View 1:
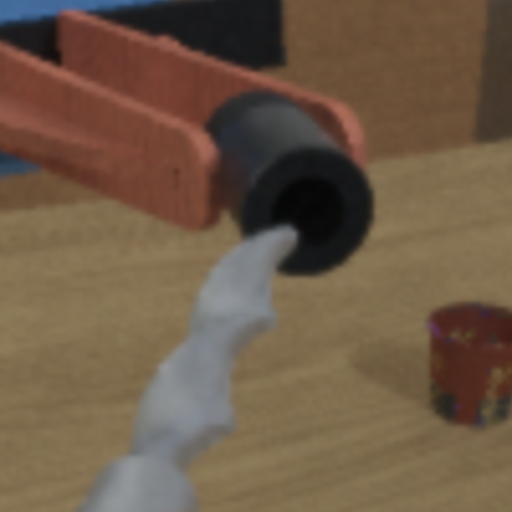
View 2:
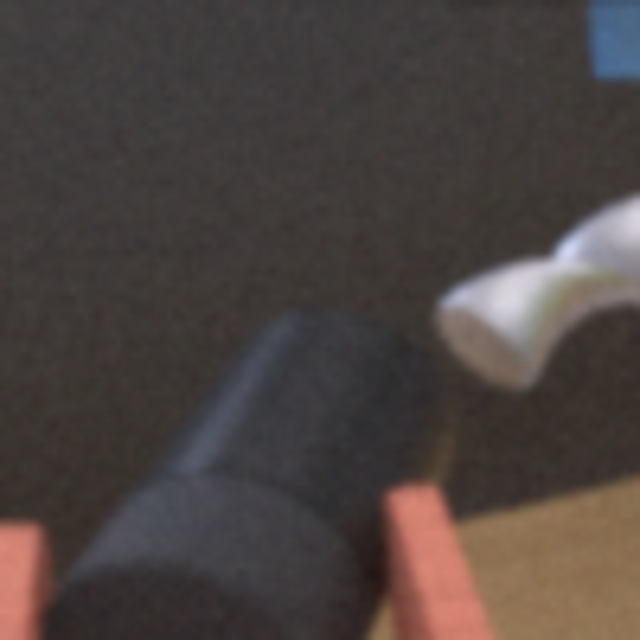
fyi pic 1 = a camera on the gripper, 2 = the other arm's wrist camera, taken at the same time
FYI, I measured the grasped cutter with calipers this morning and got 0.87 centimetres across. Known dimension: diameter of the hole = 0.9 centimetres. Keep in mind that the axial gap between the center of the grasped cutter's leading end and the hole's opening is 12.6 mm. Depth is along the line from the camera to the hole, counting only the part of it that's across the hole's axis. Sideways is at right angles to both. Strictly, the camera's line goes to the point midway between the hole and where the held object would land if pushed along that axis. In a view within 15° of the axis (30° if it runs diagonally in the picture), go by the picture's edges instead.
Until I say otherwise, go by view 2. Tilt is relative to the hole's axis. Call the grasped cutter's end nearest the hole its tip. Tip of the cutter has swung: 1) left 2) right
1
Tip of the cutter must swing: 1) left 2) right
2
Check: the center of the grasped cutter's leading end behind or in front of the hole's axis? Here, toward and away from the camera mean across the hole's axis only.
In front
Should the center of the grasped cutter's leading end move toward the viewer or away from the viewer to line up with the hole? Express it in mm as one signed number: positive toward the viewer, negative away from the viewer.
-3.4
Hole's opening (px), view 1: (308, 212)
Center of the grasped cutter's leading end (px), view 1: (264, 251)
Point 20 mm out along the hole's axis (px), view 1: (347, 263)
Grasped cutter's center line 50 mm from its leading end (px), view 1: (152, 487)
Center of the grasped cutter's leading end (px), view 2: (481, 345)
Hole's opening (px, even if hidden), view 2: (337, 416)
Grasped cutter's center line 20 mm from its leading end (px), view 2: (606, 272)
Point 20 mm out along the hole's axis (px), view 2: (400, 306)
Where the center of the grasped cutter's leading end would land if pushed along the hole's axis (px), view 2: (449, 419)
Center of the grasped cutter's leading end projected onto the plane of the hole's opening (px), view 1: (244, 220)
